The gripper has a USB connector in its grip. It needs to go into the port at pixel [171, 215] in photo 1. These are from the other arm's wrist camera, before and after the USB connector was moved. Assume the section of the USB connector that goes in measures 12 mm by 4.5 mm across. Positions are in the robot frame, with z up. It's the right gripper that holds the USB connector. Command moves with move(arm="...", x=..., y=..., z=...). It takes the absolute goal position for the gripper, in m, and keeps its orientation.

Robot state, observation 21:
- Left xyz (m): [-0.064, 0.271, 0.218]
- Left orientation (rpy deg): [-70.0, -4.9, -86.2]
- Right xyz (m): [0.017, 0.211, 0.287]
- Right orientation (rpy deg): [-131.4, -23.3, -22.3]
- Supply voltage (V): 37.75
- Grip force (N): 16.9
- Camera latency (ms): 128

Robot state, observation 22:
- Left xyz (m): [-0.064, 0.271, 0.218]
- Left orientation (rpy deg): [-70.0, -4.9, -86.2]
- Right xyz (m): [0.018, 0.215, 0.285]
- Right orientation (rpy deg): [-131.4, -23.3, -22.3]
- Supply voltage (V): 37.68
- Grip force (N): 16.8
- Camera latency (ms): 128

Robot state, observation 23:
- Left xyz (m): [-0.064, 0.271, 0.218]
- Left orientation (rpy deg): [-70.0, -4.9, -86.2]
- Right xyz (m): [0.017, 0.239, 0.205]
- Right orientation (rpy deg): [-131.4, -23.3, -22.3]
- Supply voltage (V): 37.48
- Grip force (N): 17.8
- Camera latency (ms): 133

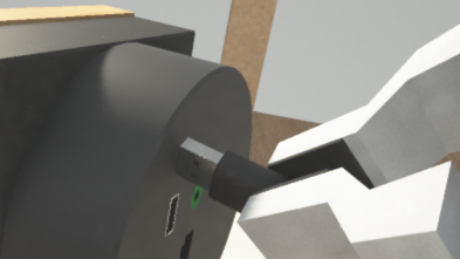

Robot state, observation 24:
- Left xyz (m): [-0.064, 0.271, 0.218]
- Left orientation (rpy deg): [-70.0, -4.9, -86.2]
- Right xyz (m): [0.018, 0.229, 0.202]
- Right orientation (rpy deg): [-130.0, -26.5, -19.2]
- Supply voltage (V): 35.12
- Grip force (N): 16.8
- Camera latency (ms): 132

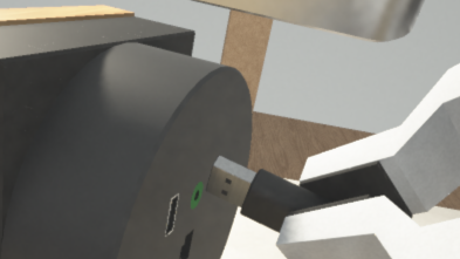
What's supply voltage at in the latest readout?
35.12 V
